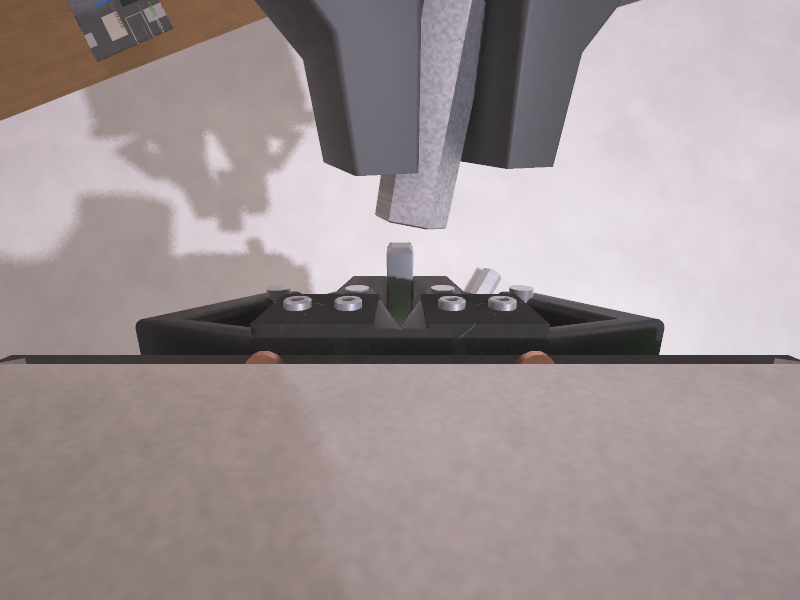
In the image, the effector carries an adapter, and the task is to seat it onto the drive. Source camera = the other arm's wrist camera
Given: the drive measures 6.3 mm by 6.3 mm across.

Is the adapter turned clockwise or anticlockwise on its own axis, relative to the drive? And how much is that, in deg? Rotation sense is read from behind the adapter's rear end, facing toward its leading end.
Anticlockwise, 24 degrees

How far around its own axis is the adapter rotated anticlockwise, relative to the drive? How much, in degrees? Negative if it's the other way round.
+24

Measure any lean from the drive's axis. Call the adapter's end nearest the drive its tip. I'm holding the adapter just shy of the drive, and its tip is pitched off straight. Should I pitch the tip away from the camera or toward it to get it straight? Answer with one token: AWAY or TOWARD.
AWAY

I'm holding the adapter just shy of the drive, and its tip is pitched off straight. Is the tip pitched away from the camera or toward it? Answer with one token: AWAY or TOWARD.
TOWARD

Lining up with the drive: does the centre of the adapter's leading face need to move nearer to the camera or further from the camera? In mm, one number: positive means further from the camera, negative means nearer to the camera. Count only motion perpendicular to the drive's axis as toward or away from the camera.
+19.6

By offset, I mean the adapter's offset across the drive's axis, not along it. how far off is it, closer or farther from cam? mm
closer, 19.6 mm

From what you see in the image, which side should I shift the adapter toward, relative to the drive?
The left

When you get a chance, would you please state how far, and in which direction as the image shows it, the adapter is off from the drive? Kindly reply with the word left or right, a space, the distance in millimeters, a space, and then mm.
right 2.1 mm

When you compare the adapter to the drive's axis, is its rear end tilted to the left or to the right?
Right

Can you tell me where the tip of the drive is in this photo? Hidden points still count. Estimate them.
(399, 244)

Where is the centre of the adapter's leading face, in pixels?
(410, 222)

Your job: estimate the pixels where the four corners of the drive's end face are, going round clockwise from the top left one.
(389, 241), (410, 241), (411, 248), (388, 248)

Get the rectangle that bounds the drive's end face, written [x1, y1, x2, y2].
[388, 241, 411, 248]

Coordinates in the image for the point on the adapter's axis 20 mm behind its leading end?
(432, 100)

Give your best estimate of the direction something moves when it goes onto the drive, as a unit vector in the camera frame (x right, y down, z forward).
[0.00, 0.90, 0.43]

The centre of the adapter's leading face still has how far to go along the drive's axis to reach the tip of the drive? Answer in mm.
10.1 mm

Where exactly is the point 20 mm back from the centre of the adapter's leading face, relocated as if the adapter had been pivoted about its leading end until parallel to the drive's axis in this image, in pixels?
(411, 97)

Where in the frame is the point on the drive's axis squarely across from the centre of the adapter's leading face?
(399, 202)

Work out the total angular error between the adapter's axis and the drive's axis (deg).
12 degrees
